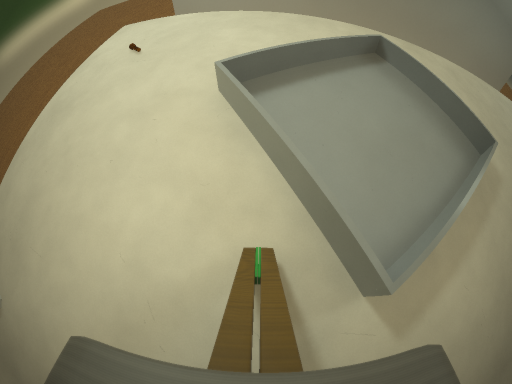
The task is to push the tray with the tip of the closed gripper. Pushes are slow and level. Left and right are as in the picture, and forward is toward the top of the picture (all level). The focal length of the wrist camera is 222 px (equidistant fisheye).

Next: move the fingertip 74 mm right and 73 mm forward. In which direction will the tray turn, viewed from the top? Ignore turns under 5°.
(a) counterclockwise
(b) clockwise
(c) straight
c
